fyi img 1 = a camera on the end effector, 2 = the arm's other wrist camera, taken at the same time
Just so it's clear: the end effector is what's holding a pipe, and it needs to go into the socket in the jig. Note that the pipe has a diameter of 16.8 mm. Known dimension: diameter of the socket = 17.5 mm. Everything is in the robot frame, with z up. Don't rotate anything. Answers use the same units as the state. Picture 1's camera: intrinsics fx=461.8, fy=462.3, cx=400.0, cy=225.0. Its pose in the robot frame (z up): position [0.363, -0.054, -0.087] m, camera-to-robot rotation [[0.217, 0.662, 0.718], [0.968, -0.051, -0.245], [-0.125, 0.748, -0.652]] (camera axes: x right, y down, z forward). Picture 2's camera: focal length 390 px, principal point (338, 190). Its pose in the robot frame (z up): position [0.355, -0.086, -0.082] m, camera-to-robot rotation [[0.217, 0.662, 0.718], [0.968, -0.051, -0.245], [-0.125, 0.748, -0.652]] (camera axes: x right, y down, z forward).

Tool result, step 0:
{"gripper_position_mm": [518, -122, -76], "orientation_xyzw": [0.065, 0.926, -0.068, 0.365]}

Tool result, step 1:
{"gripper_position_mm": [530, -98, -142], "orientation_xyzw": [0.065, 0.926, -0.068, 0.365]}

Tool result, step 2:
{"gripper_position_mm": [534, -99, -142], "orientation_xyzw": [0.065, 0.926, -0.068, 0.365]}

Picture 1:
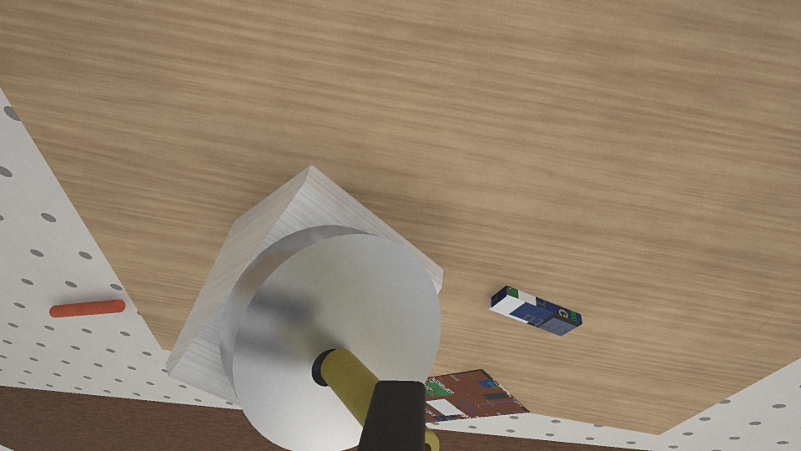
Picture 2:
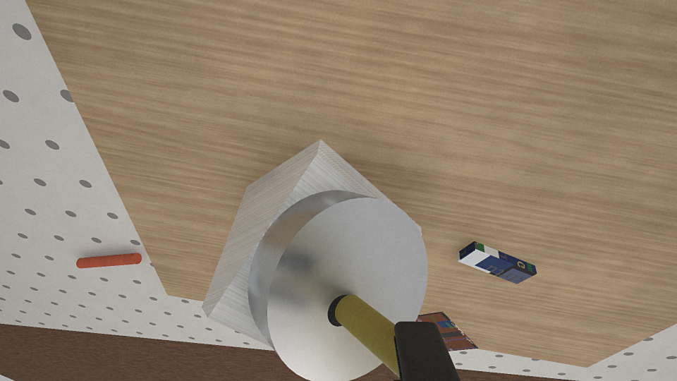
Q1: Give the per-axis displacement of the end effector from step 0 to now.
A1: [16, 23, -66]
